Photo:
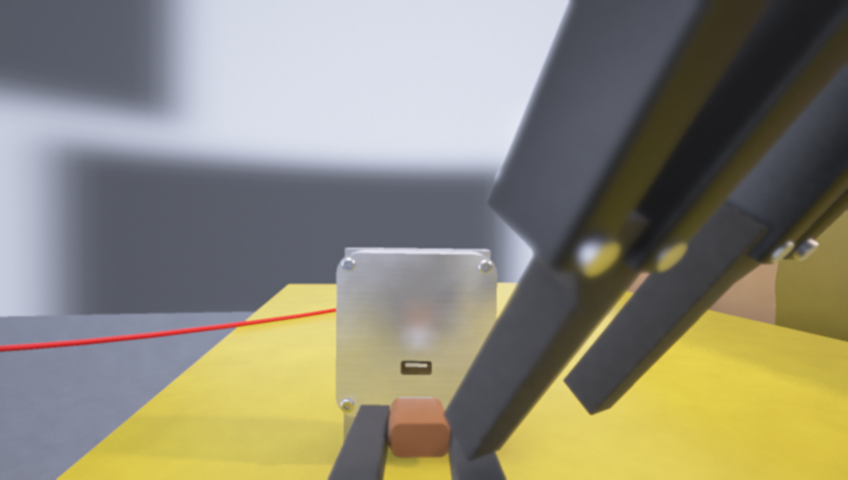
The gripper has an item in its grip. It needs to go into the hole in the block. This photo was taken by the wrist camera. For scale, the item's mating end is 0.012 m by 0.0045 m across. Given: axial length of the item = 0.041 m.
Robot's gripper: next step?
Swing the item's rear end 2 degrees to the left and 11 degrees away from the viewer, pivoting on its tip. Then slide it straight in.
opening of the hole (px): (416, 367)
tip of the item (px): (415, 404)
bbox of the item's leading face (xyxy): [398, 397, 432, 410]
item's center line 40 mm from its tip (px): (420, 439)
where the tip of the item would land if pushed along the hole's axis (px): (416, 368)
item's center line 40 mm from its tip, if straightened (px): (413, 471)
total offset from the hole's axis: 0.3 mm
